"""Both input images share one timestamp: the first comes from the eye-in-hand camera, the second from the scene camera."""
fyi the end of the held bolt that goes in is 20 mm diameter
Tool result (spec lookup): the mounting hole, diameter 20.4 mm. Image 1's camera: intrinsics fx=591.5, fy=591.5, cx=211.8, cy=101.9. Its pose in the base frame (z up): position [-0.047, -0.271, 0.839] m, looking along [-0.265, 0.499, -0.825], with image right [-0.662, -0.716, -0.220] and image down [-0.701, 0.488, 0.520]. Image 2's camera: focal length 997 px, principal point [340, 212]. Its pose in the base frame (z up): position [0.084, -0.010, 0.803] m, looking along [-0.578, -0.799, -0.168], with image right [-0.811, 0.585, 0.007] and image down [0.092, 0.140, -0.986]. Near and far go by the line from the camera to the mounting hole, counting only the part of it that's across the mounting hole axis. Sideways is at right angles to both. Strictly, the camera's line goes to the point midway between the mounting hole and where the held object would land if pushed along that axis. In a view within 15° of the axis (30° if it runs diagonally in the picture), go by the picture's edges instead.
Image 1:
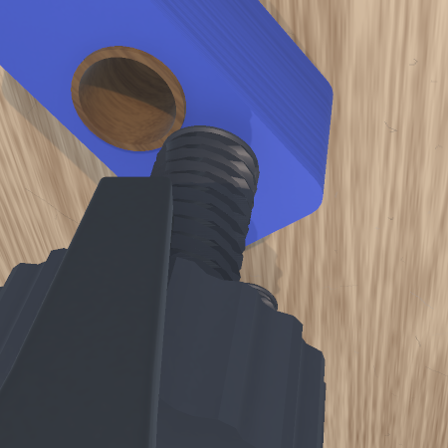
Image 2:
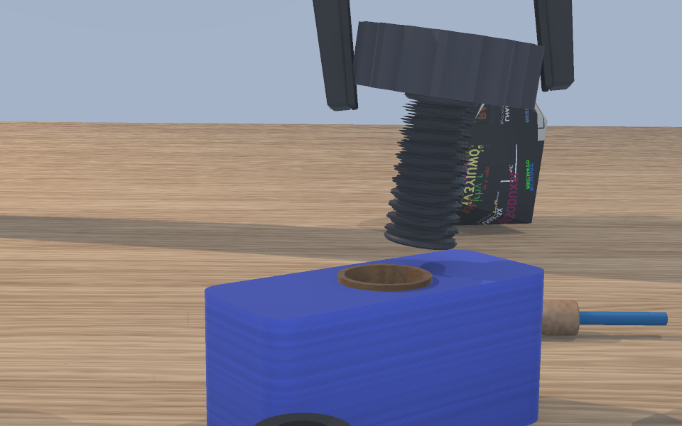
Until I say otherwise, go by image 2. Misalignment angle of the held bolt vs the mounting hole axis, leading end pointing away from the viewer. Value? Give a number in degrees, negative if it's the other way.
-1
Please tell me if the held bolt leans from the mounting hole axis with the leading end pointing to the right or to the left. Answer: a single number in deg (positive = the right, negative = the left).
-7
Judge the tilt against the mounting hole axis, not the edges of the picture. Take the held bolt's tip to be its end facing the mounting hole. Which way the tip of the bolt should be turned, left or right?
It should be turned to the right.
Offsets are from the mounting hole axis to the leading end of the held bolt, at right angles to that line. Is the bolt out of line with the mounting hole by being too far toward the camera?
No
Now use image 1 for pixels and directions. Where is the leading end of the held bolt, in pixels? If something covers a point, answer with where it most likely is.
[209, 161]
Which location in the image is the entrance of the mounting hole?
[126, 103]
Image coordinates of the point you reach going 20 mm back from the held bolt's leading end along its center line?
[186, 244]
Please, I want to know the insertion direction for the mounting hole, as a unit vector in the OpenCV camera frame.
[0.22, -0.52, 0.83]
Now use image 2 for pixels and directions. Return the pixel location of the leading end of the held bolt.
[419, 242]
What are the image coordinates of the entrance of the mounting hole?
[384, 274]
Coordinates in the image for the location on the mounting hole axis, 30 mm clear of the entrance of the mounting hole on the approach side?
[386, 154]
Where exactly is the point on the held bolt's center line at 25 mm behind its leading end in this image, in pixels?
[433, 148]
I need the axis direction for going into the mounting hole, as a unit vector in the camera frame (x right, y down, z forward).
[-0.01, 0.99, 0.17]
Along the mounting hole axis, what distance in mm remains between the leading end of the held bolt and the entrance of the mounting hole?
4.9 mm
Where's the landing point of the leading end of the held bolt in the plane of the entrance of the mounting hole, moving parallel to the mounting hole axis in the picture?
[419, 259]
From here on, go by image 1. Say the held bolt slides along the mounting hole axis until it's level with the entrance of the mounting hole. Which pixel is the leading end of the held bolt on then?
[215, 146]
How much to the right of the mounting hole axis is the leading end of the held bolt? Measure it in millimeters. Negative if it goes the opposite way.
19.6
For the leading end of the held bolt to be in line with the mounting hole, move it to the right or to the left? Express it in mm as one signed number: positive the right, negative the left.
-19.6
